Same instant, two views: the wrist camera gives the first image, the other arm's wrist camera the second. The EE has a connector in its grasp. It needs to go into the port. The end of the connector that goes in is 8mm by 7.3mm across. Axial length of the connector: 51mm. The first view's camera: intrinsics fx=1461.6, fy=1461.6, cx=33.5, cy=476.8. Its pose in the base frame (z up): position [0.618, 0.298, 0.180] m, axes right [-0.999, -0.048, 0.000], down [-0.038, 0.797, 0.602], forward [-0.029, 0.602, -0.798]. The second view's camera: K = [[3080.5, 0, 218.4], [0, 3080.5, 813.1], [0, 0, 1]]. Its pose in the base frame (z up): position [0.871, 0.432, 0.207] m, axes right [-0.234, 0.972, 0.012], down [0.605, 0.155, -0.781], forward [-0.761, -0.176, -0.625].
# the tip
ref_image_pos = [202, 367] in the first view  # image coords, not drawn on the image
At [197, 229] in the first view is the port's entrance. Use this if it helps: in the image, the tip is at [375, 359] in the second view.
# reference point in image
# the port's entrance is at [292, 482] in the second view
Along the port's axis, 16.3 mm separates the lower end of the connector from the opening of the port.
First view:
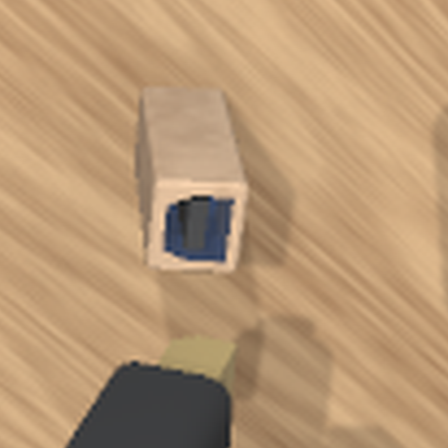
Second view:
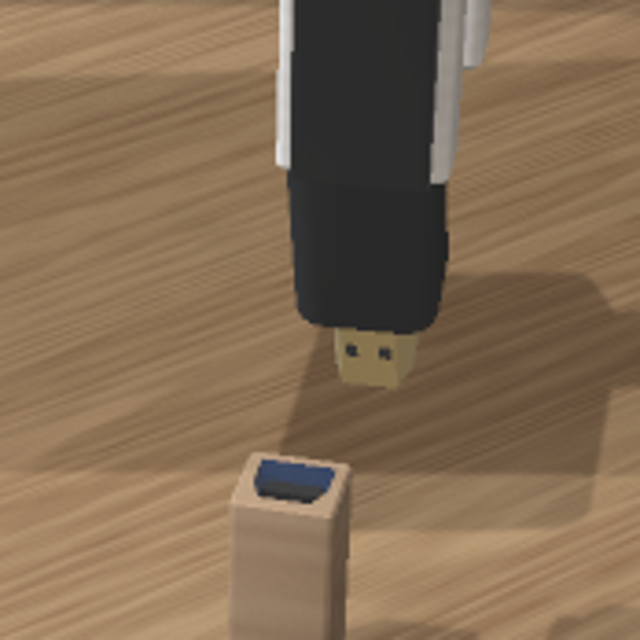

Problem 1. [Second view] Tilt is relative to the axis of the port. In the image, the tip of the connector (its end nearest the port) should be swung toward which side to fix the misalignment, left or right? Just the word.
left
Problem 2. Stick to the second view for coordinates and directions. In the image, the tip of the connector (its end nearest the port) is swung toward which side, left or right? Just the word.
right
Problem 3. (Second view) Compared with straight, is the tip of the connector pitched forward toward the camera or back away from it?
The tip is pitched back away from the camera.
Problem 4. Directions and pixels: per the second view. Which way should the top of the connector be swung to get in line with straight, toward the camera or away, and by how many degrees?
Away from the camera, 21°
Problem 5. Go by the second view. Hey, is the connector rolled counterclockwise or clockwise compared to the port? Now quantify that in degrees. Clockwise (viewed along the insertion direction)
counterclockwise, 3°
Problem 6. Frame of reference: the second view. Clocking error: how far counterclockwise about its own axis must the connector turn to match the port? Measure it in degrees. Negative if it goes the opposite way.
-3
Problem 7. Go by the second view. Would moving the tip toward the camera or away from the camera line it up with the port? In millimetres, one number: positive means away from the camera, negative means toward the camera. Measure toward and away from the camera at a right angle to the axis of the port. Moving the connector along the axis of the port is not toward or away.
1
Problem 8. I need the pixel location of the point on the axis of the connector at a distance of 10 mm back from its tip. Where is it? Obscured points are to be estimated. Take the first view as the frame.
[176, 414]
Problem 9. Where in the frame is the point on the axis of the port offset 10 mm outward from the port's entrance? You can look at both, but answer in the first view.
[205, 271]
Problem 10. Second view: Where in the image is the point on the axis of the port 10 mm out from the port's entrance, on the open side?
[294, 401]
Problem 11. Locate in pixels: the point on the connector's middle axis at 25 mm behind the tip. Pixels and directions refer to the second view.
[369, 195]
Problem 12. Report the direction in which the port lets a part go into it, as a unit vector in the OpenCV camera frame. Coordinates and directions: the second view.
[-0.01, 0.78, 0.62]
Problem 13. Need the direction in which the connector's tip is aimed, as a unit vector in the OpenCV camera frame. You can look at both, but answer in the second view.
[0.07, 0.51, 0.86]
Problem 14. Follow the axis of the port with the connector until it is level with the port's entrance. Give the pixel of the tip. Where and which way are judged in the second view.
[368, 492]
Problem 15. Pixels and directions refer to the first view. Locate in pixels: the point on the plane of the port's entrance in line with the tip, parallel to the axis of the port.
[189, 292]
